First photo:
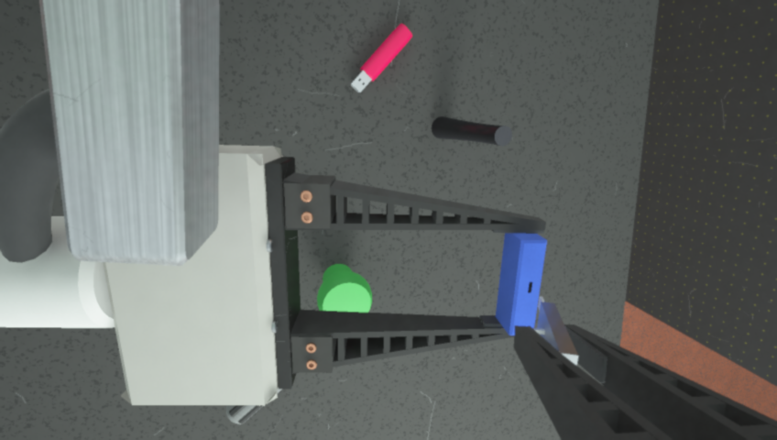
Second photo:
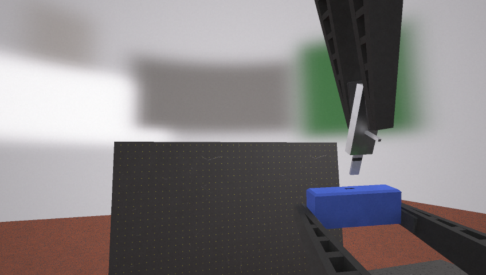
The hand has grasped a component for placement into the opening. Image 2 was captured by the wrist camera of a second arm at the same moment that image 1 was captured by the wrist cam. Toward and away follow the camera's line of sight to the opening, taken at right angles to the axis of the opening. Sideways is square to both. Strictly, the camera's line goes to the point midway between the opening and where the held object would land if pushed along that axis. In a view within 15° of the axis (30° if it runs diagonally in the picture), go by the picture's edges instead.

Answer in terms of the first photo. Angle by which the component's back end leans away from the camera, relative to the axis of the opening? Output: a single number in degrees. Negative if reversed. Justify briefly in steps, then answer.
Leading end at (540, 301)
30 mm back along its center line: (556, 346)
If it were straight, that would be at (588, 348)
The difference has a component of 19.4 px closer to the camera
At about 2.7 px/mm, that's 19.4 / 2.7 = 7.2 mm
Its back end leans asin(7.2 / 30) = 14° that way, so its leading end points farther from the camera
=> -14
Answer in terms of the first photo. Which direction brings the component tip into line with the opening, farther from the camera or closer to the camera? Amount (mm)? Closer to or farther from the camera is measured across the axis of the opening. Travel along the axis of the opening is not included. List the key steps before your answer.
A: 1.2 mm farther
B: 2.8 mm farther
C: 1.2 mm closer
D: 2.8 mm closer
The first photo: leading end at (540, 301), opening at (530, 287)
The second photo: leading end at (354, 174), opening at (349, 188)
Let g be the gap along the axis, d the offset away from the first photo's camera, and s the offset downward in the first photo
s ≈ 1.3 mm
In the first photo it looks 6.1 mm out along the axis: 0.59 g + 0.81 d - 0.01 s = 6.1
In the second photo it looks 6.9 mm out along the axis: 0.96 g + 0.26 d - 0.05 s = 6.9
Solving: g = 6.5 mm, d = 2.8 mm
=> D
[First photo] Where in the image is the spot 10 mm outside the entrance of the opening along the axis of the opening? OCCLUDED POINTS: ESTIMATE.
(542, 299)
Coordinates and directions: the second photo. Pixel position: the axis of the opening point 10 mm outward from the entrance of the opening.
(349, 167)
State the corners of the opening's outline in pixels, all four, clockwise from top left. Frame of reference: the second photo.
(343, 188), (353, 187), (355, 188), (345, 189)
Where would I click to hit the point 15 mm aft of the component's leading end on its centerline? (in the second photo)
(359, 145)
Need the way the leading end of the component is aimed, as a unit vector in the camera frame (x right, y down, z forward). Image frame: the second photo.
[0.00, 0.93, 0.38]
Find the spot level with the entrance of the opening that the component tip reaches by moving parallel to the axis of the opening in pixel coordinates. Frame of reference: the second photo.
(353, 187)
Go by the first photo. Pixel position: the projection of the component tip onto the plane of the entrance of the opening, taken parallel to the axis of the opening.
(532, 294)
